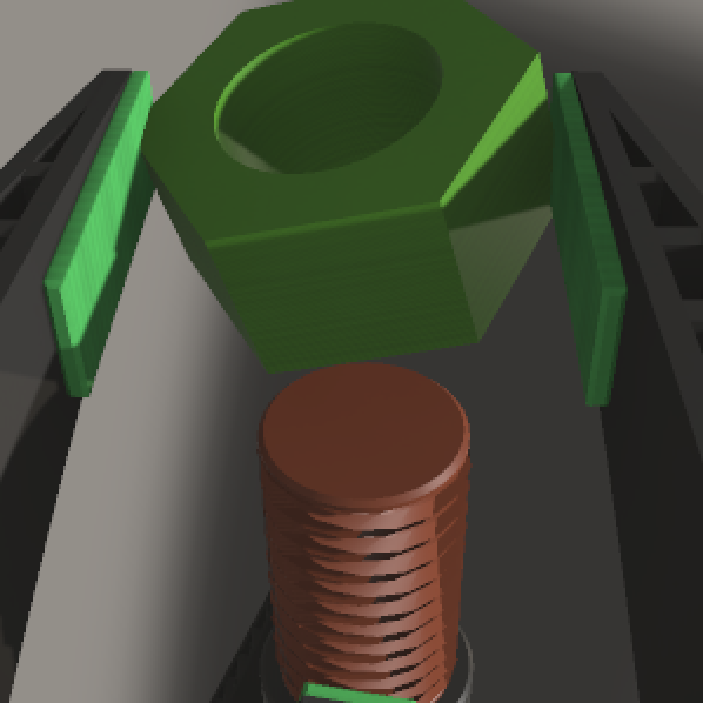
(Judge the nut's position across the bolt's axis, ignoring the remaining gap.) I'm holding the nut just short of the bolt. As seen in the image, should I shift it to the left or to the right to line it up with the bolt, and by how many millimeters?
To the left, 1.2 mm
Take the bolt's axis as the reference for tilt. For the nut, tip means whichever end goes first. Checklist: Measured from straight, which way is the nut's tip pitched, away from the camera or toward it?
The tip is pitched 11° away from the camera.
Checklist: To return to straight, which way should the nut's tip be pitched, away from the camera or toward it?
The tip should be pitched 11° toward the camera.
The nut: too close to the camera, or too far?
Too far
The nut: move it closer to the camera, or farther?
Closer
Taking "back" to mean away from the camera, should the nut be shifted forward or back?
forward
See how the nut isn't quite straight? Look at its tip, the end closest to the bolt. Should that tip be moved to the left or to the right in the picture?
Left
